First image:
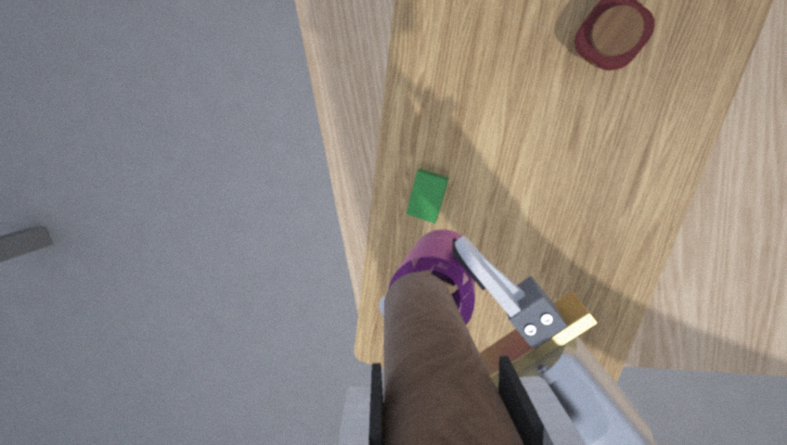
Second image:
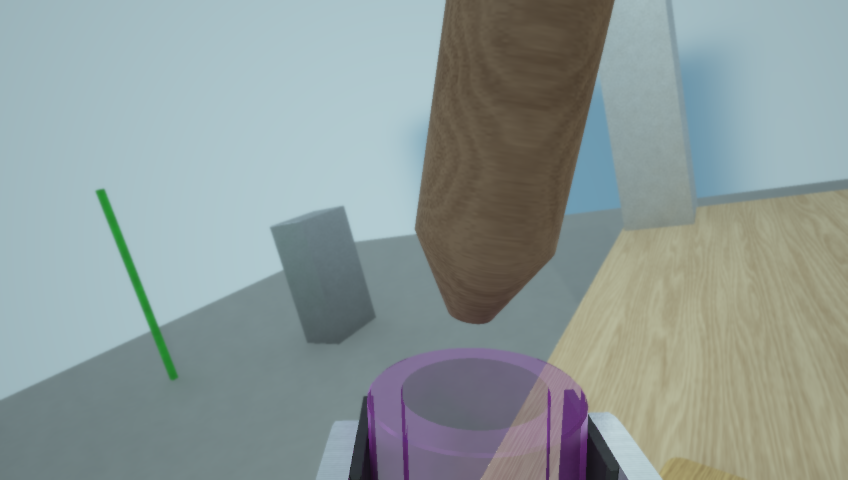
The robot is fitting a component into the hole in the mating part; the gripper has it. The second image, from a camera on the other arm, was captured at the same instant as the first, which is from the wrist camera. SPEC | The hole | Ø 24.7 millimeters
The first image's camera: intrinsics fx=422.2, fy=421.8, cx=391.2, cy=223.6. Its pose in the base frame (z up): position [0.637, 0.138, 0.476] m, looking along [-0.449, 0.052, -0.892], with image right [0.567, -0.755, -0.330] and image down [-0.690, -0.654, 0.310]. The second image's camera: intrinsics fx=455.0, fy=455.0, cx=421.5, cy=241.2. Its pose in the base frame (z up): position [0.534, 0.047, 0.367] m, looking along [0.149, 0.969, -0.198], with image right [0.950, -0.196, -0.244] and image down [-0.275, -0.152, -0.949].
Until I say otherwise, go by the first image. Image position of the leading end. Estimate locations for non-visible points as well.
[415, 292]

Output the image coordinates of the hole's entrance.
[430, 299]

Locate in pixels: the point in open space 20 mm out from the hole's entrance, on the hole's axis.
[424, 317]

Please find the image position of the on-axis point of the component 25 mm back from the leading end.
[420, 316]

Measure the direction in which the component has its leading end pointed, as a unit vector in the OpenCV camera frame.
[-0.02, -0.16, 0.99]

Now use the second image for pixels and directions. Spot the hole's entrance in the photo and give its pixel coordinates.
[474, 388]

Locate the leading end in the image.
[470, 313]

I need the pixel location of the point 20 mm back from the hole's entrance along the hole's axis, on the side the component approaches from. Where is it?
[473, 271]

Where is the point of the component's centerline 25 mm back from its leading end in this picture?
[495, 176]

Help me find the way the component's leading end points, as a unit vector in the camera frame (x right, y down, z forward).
[-0.14, 0.95, 0.29]

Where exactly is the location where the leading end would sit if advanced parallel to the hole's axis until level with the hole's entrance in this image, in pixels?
[470, 368]

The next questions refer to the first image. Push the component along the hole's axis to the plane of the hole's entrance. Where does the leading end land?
[418, 284]

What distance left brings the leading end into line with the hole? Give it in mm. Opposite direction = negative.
-6.5

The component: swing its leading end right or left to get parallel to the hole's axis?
right

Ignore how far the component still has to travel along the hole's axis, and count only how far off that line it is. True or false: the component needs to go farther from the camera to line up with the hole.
True

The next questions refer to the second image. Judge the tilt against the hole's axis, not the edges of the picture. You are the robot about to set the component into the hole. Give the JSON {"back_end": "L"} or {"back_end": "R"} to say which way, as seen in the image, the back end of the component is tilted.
{"back_end": "R"}

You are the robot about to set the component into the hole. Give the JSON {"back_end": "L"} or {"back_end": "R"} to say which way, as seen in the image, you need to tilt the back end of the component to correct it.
{"back_end": "L"}
